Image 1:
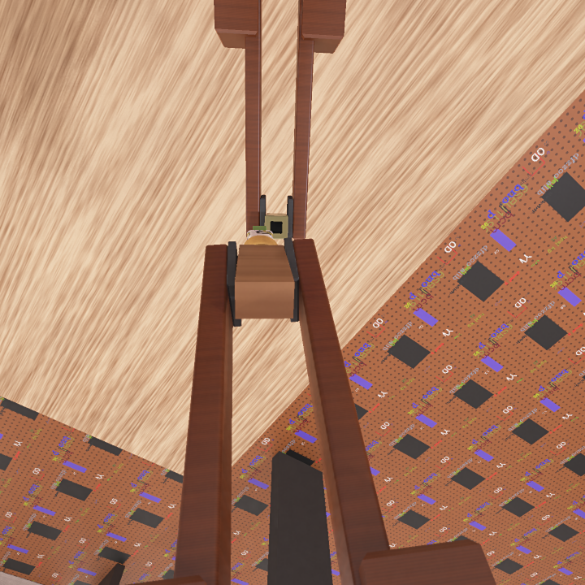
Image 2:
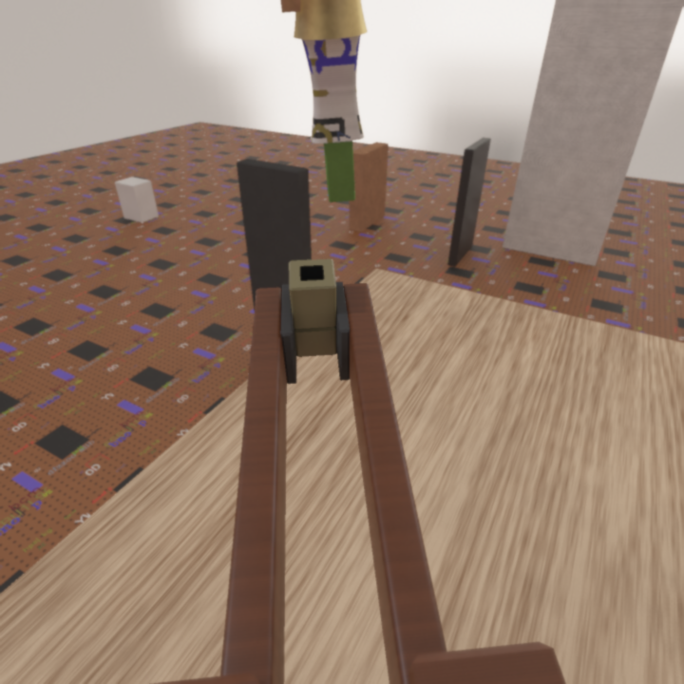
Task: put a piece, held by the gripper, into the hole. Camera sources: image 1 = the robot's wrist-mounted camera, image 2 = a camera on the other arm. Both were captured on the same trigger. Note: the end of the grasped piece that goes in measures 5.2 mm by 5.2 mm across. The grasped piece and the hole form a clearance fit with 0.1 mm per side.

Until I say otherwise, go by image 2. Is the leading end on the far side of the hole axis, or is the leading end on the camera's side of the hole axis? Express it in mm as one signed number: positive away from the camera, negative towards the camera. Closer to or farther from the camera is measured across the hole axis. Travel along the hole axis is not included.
1
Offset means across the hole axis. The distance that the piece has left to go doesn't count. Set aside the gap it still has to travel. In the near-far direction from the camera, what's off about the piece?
It's too far from the camera.
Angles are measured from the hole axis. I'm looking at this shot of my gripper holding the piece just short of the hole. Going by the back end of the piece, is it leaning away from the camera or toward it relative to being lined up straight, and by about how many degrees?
Away from the camera, 7°
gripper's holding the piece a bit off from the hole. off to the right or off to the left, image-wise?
to the right
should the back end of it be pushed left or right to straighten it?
right
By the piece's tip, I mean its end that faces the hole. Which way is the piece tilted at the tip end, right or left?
Right
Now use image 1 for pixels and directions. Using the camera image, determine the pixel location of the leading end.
[259, 232]
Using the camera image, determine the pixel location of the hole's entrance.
[276, 227]
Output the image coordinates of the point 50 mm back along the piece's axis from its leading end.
[262, 270]
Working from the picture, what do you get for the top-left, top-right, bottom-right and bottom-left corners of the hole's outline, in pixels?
[270, 221], [282, 221], [282, 233], [270, 233]
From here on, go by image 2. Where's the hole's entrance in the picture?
[311, 272]
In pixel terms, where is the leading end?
[341, 196]
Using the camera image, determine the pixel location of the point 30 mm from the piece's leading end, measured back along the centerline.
[328, 10]
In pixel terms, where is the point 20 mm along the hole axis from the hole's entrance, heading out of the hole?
[307, 191]
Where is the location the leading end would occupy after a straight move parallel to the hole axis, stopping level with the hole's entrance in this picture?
[341, 269]
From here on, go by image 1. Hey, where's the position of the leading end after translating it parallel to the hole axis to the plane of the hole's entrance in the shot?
[261, 228]
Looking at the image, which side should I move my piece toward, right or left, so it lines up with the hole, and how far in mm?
Right, 7 mm
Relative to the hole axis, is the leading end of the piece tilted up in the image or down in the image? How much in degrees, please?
up, 7°
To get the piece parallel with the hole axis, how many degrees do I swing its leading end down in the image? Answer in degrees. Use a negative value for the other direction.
7
